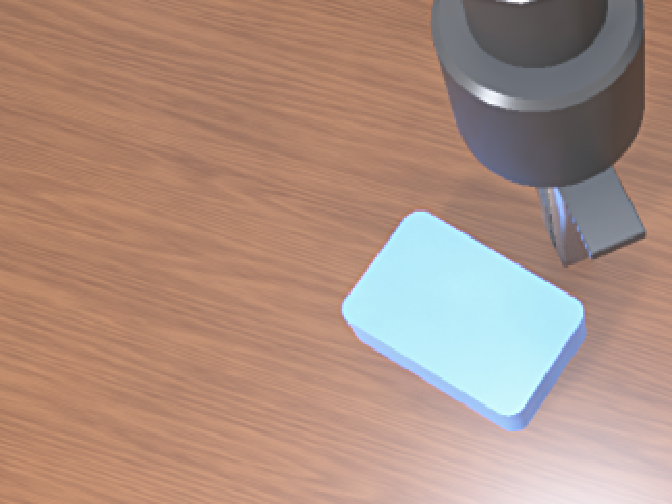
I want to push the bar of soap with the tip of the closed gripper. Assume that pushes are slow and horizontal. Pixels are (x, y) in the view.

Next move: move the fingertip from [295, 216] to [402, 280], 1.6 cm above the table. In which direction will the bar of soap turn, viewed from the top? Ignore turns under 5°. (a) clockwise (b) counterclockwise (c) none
c
